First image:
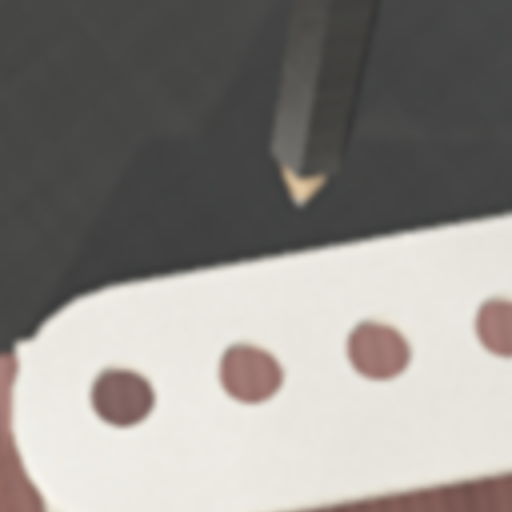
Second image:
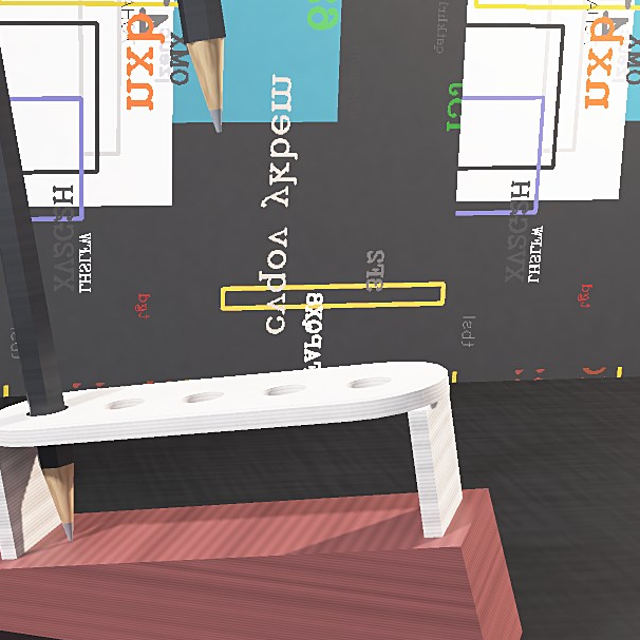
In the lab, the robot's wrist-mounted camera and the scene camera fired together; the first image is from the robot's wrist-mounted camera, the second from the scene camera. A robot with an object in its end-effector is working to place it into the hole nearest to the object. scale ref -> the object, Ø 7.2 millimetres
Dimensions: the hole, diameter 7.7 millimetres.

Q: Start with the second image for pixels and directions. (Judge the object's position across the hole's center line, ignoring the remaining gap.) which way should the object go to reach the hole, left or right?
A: right
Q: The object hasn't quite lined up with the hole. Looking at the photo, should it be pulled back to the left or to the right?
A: It should be pulled back to the right.
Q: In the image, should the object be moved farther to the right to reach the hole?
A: Yes
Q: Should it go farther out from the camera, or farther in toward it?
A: Farther out from the camera, 2.2 mm.
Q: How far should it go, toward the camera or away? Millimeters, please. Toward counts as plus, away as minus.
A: -2.2 mm
